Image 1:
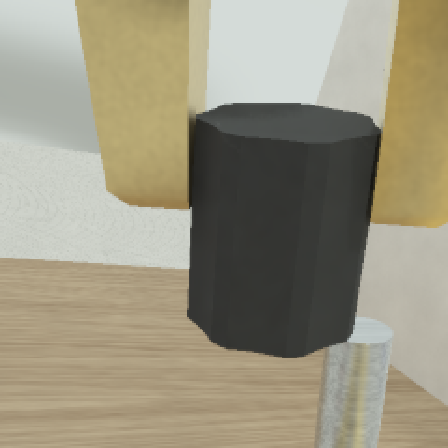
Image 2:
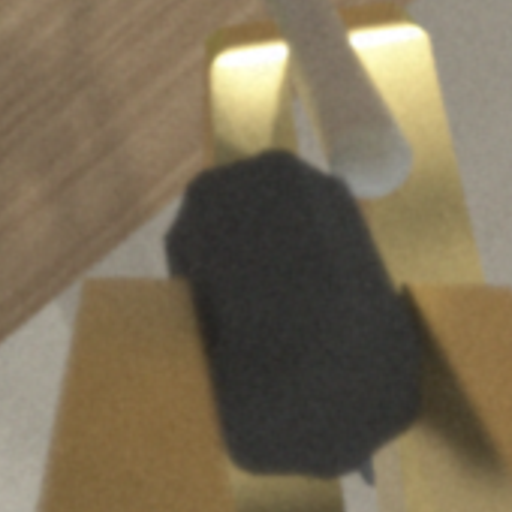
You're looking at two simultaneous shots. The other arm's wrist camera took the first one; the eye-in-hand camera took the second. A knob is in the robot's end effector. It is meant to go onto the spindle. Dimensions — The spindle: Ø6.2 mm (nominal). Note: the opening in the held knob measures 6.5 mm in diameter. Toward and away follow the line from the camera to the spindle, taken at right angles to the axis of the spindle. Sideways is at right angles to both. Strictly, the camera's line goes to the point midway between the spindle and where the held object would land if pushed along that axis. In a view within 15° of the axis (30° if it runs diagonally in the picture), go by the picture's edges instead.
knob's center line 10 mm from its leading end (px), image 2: [287, 316]
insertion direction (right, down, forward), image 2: [-0.01, -0.37, 0.93]
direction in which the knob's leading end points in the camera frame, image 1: [-0.03, 0.89, 0.46]

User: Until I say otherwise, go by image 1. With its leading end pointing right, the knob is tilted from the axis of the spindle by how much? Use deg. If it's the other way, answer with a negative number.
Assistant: -1

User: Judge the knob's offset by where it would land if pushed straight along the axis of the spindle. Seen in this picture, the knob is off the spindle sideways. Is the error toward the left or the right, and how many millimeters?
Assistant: Toward the left, 8.1 mm
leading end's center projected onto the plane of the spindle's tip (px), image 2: [257, 216]
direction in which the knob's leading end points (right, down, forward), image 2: [-0.03, -0.40, 0.92]

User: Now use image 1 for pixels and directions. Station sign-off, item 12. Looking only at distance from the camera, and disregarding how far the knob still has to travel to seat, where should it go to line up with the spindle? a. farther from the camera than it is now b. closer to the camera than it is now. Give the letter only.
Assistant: a
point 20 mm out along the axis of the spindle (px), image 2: [447, 321]
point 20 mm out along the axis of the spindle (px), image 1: [386, 111]
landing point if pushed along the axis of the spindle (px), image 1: [267, 343]

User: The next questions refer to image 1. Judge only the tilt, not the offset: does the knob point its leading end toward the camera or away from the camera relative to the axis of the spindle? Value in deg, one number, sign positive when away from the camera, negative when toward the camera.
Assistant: 2
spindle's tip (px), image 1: [359, 329]
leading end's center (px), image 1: [269, 320]
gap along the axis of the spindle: 2.3 mm
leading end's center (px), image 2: [261, 232]
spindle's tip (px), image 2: [371, 161]
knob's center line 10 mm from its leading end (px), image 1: [279, 212]

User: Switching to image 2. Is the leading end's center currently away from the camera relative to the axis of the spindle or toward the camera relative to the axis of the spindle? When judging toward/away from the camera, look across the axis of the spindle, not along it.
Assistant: away

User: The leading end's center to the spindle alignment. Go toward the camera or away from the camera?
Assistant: toward
